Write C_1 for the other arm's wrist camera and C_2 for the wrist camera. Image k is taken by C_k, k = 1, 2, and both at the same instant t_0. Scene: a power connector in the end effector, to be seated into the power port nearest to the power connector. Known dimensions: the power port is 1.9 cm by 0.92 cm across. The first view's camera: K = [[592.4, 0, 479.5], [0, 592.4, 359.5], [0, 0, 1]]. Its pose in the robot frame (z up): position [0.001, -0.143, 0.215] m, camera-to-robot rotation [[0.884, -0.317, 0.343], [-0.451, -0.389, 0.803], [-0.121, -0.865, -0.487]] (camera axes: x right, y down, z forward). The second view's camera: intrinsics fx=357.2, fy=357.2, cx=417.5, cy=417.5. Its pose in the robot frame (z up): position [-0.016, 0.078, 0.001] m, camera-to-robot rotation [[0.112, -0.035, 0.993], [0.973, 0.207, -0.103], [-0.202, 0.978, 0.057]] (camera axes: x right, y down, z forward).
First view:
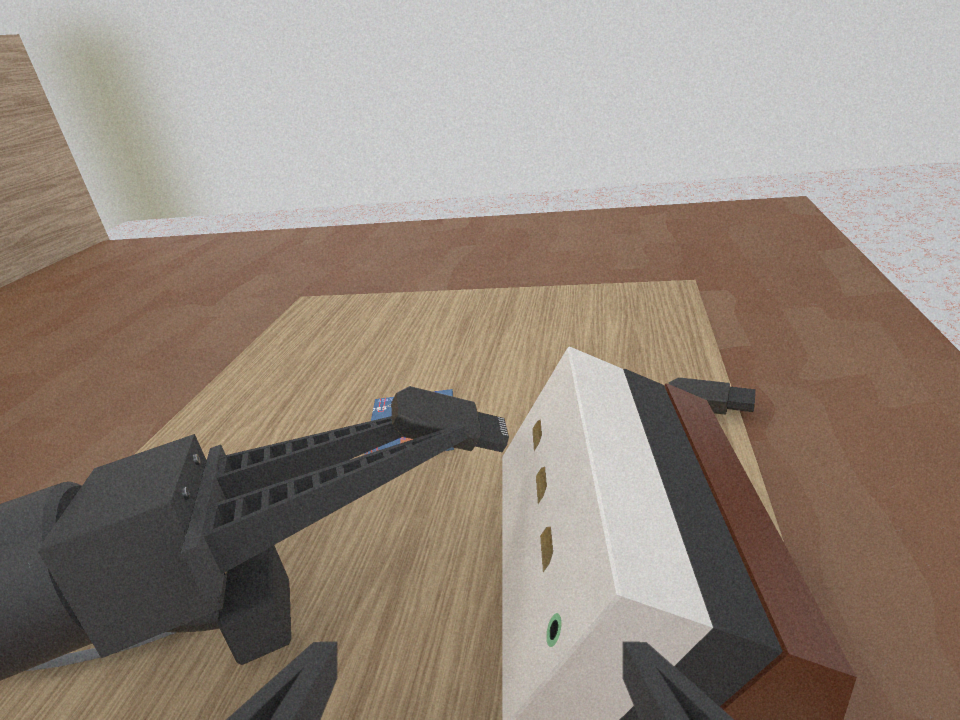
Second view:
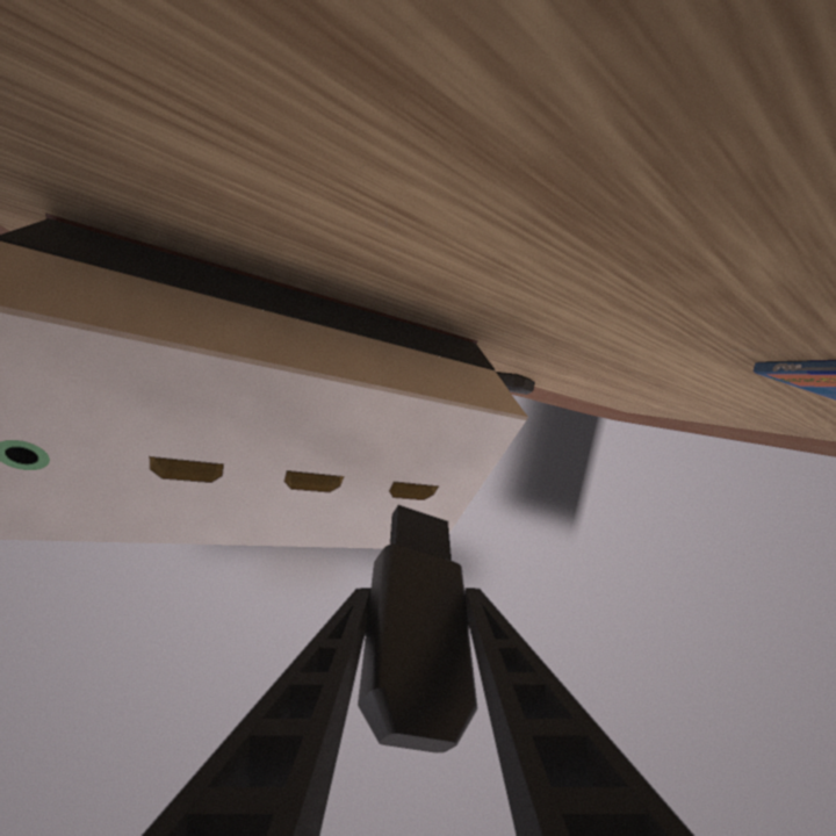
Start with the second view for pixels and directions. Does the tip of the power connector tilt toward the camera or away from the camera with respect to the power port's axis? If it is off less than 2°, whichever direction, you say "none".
away

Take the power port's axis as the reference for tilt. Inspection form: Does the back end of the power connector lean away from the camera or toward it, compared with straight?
The back end leans 7° toward the camera.

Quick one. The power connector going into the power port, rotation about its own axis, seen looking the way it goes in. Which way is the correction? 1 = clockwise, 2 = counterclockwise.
2

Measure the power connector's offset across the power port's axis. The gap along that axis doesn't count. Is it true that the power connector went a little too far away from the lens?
No

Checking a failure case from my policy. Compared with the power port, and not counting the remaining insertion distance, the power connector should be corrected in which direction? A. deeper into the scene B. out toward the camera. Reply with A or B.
A
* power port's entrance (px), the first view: (537, 433)
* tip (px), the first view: (503, 433)
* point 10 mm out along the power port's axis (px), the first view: (519, 426)
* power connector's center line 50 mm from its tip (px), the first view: (407, 411)
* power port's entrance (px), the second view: (412, 491)
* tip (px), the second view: (418, 519)
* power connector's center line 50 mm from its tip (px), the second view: (418, 704)
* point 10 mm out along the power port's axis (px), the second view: (418, 513)
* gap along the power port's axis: 17 mm
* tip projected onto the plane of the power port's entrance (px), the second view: (408, 482)
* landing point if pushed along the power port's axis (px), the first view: (533, 444)

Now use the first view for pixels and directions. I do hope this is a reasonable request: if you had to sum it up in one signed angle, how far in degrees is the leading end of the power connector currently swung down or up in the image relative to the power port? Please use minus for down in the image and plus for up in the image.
+7°

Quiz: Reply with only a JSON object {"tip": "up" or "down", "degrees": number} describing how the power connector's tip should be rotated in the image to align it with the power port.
{"tip": "down", "degrees": 7}
